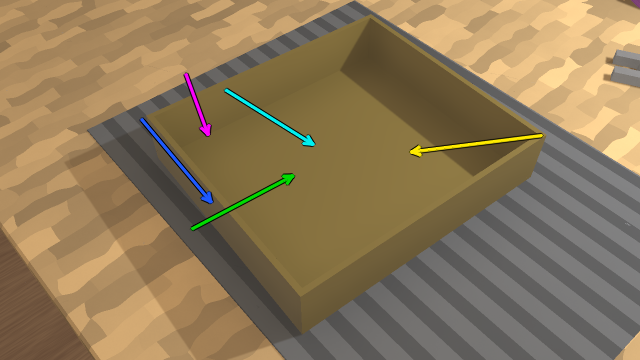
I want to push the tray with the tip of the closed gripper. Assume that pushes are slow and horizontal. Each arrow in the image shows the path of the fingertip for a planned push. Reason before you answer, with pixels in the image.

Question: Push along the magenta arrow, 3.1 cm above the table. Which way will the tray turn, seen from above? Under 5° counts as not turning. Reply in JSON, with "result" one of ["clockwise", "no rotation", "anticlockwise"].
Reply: Center of mass: [342, 155]
Path: [186, 74] to [207, 134]
Looking along the push, its line passes 8.8 cm right of the center of mass.
Pushing on the right turns it counterclockwise.
Answer: {"result": "anticlockwise"}
